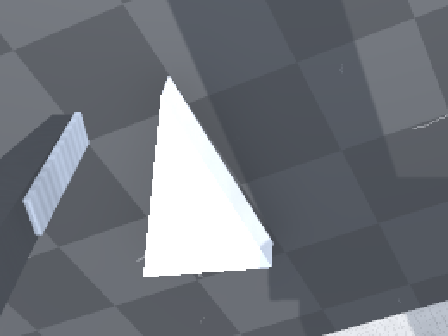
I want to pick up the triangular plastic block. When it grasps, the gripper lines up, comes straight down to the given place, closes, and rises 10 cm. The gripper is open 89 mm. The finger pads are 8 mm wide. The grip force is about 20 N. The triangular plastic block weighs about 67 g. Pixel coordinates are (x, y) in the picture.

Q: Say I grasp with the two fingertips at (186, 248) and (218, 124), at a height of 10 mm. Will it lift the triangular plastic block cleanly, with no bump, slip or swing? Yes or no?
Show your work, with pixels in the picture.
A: Way in: a finger hits the triangular plastic block at (191, 259).
Answer: No
